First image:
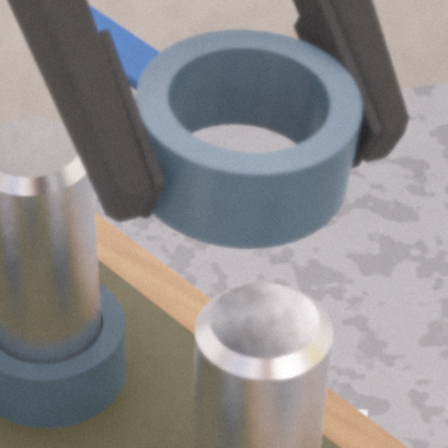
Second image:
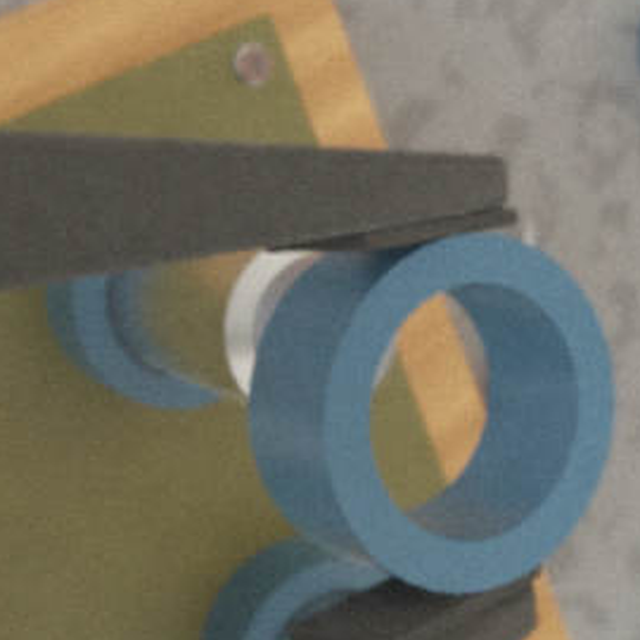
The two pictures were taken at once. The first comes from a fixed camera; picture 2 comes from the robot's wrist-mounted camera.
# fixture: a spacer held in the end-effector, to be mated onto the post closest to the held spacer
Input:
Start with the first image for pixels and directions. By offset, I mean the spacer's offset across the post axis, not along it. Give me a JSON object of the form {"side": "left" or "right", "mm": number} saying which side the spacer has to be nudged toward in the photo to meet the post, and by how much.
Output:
{"side": "right", "mm": 4.3}
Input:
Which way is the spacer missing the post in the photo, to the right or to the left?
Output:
It's missing it to the left.
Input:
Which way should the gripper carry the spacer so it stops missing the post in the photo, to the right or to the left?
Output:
It should carry it to the right.
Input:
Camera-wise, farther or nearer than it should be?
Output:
Farther
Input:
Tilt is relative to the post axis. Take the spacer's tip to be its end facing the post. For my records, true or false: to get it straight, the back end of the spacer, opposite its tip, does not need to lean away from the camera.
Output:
False
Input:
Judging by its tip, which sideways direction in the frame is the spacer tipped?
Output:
Left
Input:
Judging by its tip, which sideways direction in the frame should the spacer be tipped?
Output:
Right
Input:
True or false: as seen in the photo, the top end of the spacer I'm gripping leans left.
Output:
False
